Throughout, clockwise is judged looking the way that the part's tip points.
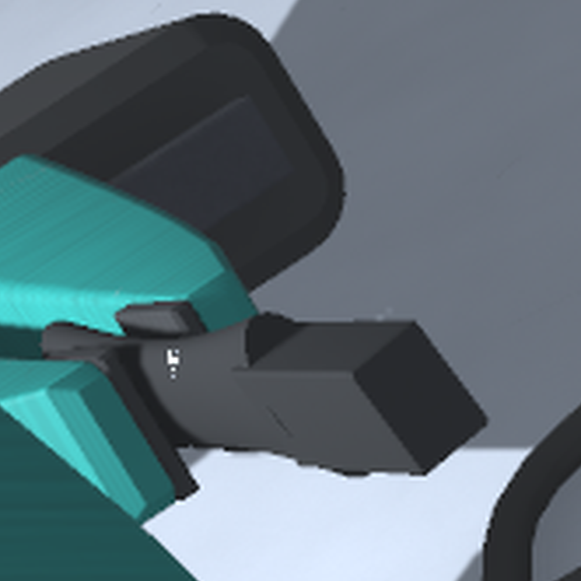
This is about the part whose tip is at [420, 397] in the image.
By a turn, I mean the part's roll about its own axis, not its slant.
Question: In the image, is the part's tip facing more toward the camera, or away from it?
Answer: Toward
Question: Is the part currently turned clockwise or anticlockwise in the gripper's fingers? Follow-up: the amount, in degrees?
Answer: Clockwise, 6.0°
